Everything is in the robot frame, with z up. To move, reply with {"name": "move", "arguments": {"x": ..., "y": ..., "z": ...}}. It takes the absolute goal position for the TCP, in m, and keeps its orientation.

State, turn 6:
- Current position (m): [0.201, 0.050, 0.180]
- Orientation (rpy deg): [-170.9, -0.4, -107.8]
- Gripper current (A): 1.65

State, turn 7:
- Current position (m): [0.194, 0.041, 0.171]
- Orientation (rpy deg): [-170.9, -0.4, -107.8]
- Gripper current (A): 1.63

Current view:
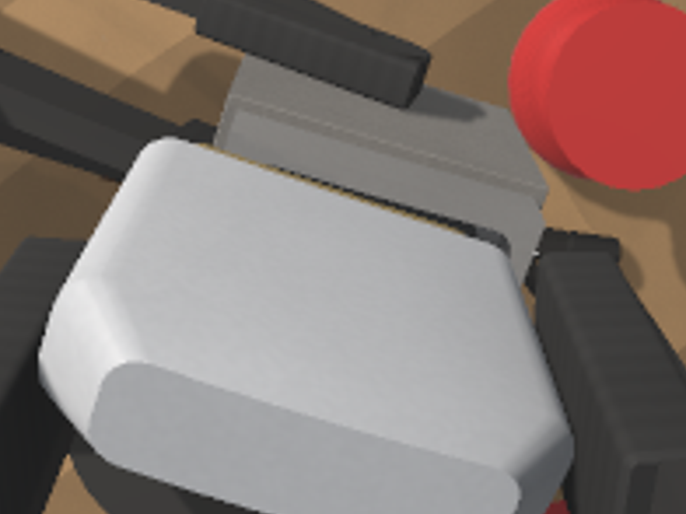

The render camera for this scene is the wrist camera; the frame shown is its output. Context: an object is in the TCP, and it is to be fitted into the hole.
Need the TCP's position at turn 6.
[0.201, 0.050, 0.180]
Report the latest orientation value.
[-170.9, -0.4, -107.8]
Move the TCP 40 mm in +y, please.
{"name": "move", "arguments": {"x": 0.194, "y": 0.081, "z": 0.171}}
